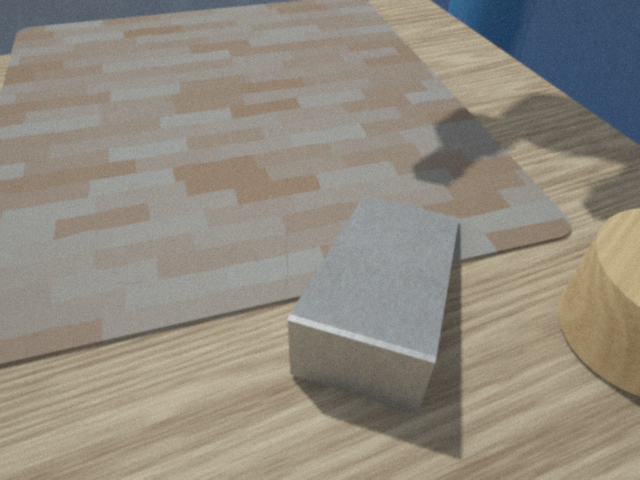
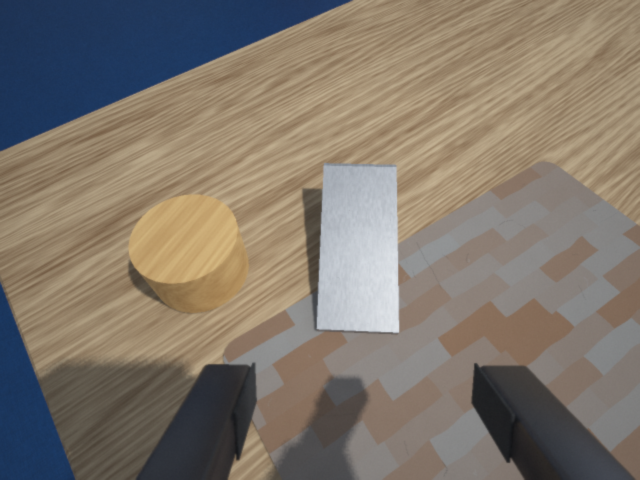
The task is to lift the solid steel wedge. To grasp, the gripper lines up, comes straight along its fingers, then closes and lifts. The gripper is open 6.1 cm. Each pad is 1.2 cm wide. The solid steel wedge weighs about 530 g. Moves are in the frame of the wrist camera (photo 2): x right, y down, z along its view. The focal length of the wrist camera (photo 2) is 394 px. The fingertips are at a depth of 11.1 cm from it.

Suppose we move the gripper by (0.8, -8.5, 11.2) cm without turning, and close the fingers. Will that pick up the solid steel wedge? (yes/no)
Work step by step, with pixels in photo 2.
Open fingertips: (302, 161) and (409, 161)
Their height above the table: 3.8 cm
Way in: clear.
Between the pads: nothing. They close 0.5 cm short of it.
Answer: no

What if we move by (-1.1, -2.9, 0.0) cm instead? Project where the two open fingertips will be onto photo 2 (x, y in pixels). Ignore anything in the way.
(218, 281) and (434, 281)

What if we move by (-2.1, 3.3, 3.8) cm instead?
(218, 432) and (378, 434)
